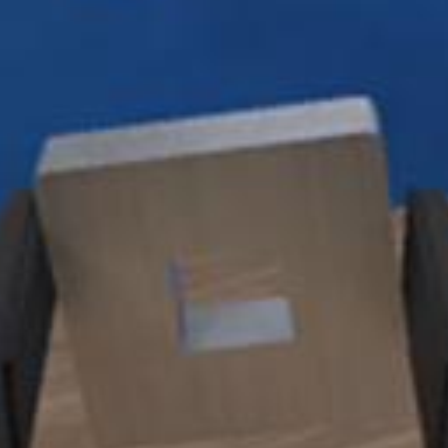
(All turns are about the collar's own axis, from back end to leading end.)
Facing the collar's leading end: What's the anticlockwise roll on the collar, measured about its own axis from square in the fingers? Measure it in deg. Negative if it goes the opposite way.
-9
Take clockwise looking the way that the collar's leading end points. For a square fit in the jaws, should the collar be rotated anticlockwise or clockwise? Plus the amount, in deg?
9° clockwise
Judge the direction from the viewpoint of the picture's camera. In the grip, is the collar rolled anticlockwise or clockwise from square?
Anticlockwise
